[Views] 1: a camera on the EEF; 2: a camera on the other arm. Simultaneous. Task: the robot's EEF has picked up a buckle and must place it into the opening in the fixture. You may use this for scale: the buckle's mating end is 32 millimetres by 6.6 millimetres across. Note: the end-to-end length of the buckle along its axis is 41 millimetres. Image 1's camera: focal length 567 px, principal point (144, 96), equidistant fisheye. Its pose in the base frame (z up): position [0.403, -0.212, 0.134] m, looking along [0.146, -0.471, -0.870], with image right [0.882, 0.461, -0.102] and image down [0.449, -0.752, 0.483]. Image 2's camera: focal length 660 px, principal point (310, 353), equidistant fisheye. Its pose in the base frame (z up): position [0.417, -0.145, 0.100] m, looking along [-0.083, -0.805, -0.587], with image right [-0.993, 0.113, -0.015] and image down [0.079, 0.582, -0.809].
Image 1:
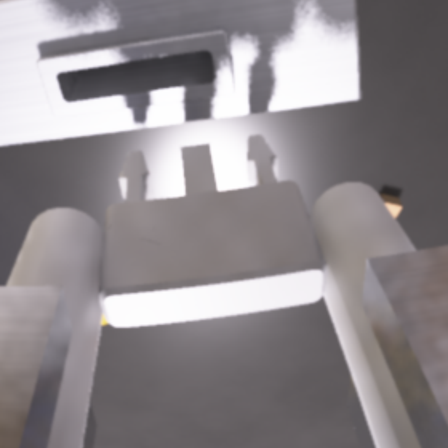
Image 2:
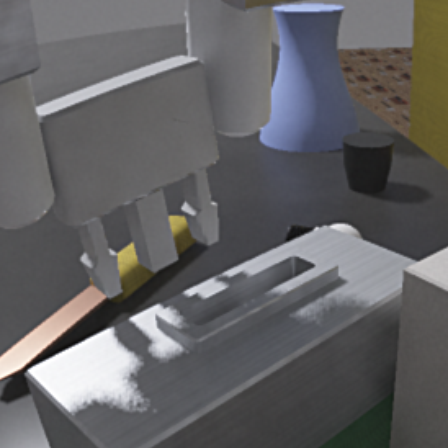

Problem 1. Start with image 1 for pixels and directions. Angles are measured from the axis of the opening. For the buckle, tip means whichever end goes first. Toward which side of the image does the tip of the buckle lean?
Left
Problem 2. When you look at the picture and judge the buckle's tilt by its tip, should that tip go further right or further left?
The tip should go further right.
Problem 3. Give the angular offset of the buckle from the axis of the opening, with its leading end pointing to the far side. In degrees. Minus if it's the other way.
+2
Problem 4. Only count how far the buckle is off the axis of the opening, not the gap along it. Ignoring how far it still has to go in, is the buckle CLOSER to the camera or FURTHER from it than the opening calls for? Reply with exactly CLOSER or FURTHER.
FURTHER
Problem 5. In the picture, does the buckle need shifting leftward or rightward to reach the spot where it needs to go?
It needs shifting leftward.
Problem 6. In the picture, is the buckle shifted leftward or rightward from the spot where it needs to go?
It's shifted rightward.
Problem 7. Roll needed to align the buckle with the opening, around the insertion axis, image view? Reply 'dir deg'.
ccw 3
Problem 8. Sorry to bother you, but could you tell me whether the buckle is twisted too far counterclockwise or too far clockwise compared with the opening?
Clockwise
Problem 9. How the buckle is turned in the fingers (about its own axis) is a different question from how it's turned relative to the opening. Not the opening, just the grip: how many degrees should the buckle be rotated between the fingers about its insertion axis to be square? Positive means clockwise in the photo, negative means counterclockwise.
3°
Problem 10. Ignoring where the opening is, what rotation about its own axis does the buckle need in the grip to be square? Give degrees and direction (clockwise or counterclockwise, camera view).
3° clockwise
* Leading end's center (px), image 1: (196, 156)
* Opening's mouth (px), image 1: (134, 77)
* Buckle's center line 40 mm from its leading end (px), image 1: (214, 296)
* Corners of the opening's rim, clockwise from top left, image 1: (54, 72), (211, 49), (217, 82), (64, 103)
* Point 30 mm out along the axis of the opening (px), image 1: (112, 162)
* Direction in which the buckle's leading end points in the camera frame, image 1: [0.00, -0.47, 0.88]
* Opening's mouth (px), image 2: (250, 287)
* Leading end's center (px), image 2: (158, 262)
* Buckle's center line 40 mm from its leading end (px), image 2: (117, 87)
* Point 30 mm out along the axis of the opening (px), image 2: (241, 150)
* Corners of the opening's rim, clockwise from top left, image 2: (176, 312), (294, 254), (318, 265), (199, 327)
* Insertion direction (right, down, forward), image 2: [0.02, 0.81, 0.59]
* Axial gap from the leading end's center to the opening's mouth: 3.3 mm
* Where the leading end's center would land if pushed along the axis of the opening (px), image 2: (160, 276)
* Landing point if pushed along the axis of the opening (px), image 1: (196, 147)
